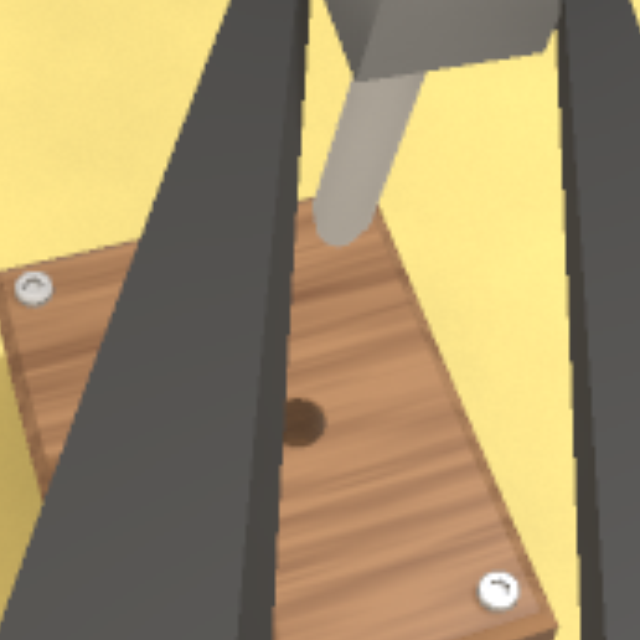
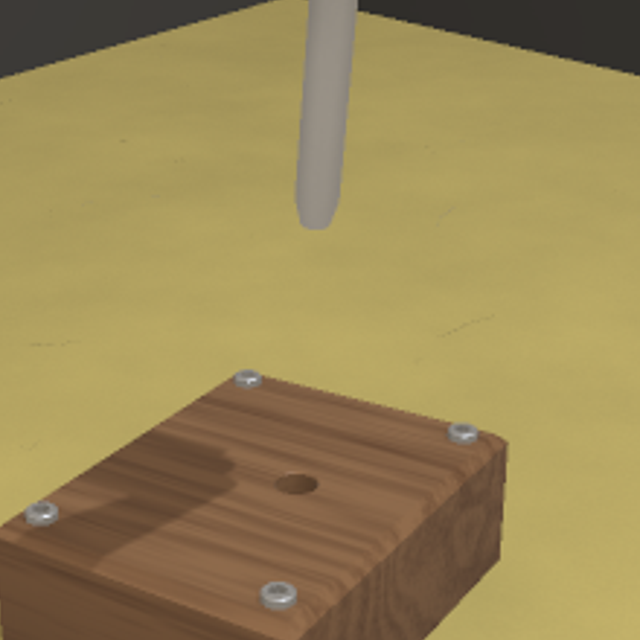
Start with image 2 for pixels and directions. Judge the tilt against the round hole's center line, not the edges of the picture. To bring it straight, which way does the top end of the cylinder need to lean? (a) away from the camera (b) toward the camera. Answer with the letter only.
a

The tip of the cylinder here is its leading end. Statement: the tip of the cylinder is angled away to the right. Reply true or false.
false

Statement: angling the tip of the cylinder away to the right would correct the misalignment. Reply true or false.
true

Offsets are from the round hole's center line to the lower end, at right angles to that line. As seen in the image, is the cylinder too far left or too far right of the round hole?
Too far right

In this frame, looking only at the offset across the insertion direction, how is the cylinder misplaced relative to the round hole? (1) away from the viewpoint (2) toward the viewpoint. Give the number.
2

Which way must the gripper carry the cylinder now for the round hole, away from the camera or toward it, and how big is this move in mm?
Away from the camera, 3.0 mm.
